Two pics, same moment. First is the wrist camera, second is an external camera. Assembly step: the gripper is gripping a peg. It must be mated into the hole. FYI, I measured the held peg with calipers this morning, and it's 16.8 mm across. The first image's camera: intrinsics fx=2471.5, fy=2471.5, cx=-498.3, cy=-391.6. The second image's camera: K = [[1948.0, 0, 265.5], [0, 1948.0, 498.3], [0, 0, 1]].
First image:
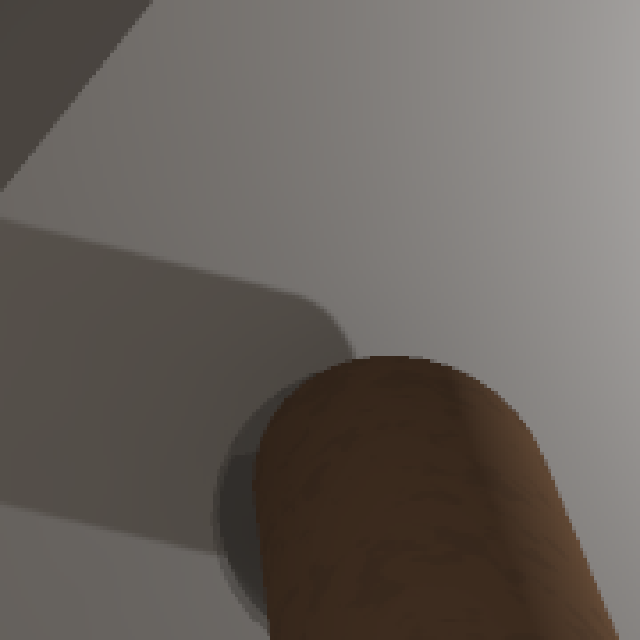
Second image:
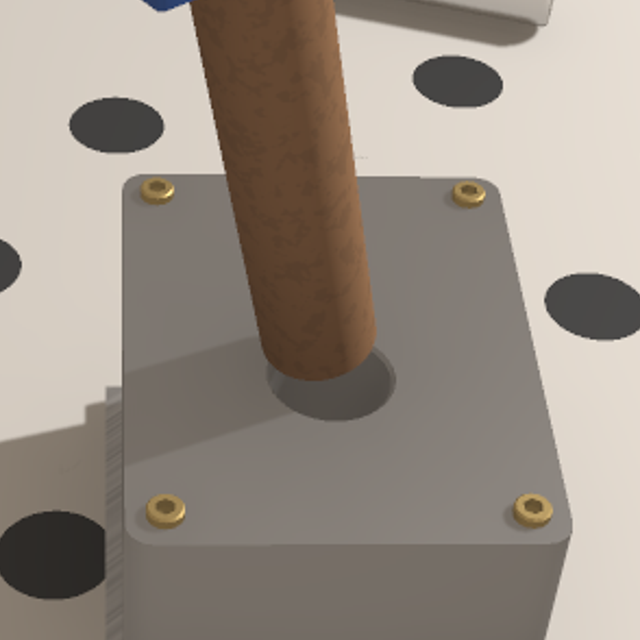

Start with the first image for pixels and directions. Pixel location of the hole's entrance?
(366, 515)
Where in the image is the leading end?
(401, 495)
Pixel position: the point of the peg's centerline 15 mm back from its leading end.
(429, 605)
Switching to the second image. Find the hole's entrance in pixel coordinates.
(331, 375)
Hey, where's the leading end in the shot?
(318, 334)
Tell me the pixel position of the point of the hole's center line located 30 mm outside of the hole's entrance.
(348, 212)
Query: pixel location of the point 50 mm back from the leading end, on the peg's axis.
(275, 83)
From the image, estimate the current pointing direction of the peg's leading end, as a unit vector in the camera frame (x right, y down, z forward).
[0.13, 0.55, 0.82]
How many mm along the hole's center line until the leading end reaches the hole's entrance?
5.5 mm
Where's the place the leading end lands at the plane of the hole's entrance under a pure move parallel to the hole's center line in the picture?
(315, 362)
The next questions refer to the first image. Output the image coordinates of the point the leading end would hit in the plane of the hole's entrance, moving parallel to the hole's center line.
(369, 459)
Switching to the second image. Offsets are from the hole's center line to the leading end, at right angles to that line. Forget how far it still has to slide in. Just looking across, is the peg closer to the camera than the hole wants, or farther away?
farther away
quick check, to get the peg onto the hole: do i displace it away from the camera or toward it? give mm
toward the camera, 2.5 mm
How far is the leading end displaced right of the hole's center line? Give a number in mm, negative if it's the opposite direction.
-2.5
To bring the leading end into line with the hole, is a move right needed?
yes
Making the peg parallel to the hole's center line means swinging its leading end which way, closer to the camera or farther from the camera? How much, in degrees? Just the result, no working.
closer, 11°
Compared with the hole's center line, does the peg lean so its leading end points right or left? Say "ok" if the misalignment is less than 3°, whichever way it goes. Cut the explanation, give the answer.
right
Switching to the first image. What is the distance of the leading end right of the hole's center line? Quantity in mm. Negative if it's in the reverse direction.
0.1
